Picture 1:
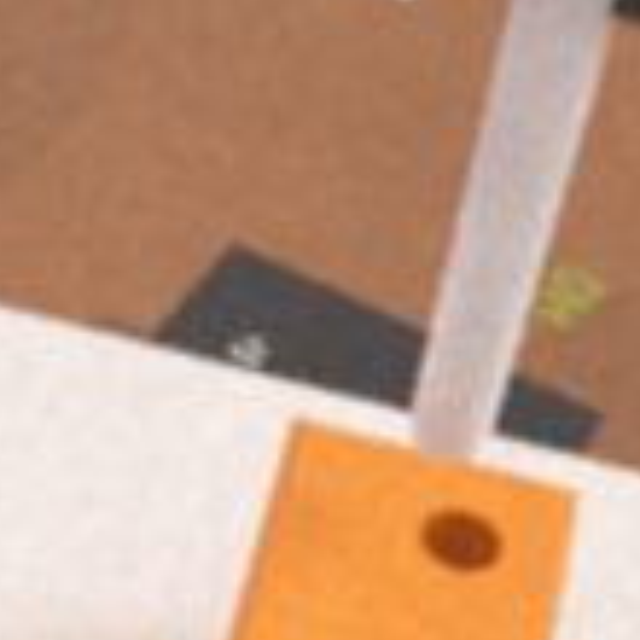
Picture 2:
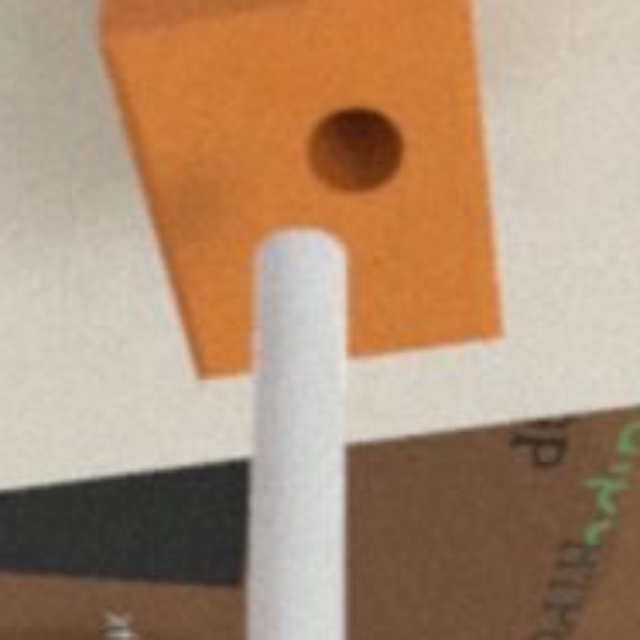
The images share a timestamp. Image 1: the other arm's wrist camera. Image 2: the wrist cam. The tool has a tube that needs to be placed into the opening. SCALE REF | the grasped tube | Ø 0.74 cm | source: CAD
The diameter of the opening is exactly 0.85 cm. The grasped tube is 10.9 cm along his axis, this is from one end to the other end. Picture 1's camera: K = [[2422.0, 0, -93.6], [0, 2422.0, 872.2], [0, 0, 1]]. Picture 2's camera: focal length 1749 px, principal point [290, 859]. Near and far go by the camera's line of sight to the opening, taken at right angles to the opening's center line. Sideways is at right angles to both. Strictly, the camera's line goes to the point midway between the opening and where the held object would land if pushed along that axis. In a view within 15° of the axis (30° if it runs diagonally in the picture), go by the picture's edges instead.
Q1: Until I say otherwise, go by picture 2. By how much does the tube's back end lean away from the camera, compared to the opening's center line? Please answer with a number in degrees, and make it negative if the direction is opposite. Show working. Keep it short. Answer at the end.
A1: If it were straight, the tube would be seen about 38° from end-on
It's seen about 54° from end-on
Its back end leans 54 - 38 = 16° farther from the camera, so its tip points closer to the camera
Final answer: 16
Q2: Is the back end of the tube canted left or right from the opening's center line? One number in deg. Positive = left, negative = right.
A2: 1
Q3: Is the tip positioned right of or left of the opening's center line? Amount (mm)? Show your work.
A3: Tip at [300, 257], opening at [355, 151]
Gap along the axis ≈ 13.3 mm
Pushed straight in, it lands at [300, 156]
Its miss has a component of 55.4 px left
Scale that way ≈ 11.62 px/mm
Offset = 55.4 / 11.62 = 4.8 mm
Final answer: Left, 4.8 mm
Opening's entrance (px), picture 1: [461, 540]
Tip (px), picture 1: [449, 428]
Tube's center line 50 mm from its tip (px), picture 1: [545, 76]
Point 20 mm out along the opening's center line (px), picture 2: [360, 307]
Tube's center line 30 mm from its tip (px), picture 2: [296, 591]
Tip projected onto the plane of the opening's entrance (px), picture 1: [414, 525]
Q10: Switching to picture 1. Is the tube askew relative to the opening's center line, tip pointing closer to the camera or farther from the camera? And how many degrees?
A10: Farther, 16 deg
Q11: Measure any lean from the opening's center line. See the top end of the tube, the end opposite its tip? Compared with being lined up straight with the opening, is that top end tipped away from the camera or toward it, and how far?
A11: Toward the camera, 16 degrees.
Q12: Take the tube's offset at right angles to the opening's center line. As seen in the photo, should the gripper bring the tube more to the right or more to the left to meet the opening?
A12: It should bring it more to the right.
